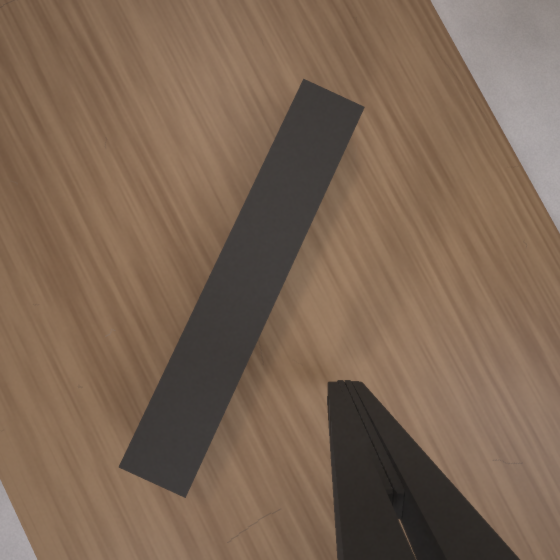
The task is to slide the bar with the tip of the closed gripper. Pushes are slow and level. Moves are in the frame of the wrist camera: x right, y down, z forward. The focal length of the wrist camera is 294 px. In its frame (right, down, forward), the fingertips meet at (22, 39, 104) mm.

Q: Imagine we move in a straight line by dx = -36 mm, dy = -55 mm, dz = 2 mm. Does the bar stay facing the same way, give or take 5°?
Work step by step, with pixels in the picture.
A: The push goes from (343, 389) to (241, 232).
In the picture, it goes mostly up.
The center of mass is at (249, 280).
The push's line passes right of the center of mass.
Pushing up, right of the center of mass, turns it counterclockwise.
Answer: No
